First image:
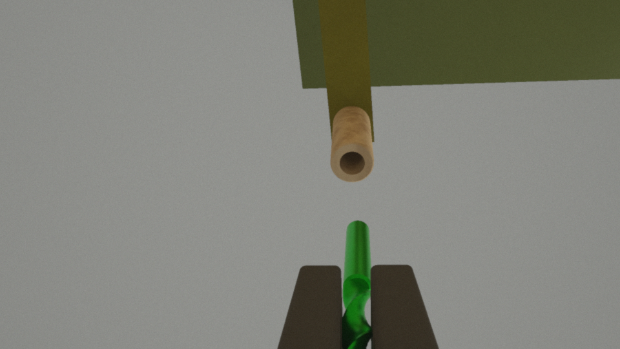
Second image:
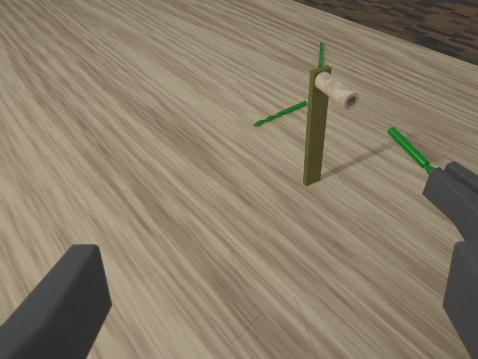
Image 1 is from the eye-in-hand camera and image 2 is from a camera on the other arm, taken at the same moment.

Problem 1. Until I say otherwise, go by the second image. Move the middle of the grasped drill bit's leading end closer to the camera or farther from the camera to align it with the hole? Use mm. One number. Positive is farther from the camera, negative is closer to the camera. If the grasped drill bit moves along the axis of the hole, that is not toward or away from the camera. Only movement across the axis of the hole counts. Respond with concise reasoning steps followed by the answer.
The second image: leading end at [390, 129], hole at [352, 101]
The first image: leading end at [357, 230], hole at [352, 163]
Let g be the gap along the axis, d the offset away from the second image's camera, and s the offset downward in the second image
s ≈ 0.2 mm
In the second image it looks 27.5 mm out along the axis: 0.77 g + 0.64 d = 27.5
In the first image it looks 15.1 mm out along the axis: 0.4 g - 0.57 d - 0.72 s = 15.1
Solving: g = 36.6 mm, d = -1.1 mm
Answer: +1.1

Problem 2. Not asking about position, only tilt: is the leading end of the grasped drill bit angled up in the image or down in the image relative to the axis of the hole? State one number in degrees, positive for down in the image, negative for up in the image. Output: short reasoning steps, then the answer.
Leading end at [390, 129]
30 mm back along its center line: [426, 165]
If it were straight, that would be at [429, 157]
The difference has a component of 8.2 px down in the image
At about 1.95 px/mm, that's 8.2 / 1.95 = 4.2 mm
Its tail end leans asin(4.2 / 30) = 8° that way, so its leading end points up in the image
Answer: -8

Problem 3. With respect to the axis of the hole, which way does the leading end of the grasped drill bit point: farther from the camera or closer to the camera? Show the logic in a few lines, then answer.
Leading end at [390, 129]
30 mm back along its center line: [426, 165]
If it were straight, that would be at [429, 157]
The difference has a component of 3.5 px farther from the camera
At about 0.9 px/mm, that's 3.5 / 0.9 = 3.9 mm
Its tail end leans asin(3.9 / 30) = 7° that way, so its leading end points closer to the camera
Answer: Closer

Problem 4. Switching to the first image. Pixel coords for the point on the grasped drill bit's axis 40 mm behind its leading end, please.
[357, 315]

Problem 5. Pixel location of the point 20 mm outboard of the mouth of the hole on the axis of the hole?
[352, 195]

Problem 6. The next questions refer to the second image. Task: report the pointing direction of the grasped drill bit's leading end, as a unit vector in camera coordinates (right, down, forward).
[-0.45, -0.71, 0.55]

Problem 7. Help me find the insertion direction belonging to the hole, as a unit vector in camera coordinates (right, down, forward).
[-0.44, -0.58, 0.69]

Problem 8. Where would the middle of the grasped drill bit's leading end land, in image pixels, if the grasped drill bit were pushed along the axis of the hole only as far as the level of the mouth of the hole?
[350, 101]

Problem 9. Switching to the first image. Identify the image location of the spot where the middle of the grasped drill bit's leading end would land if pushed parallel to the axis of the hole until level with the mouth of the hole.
[355, 164]
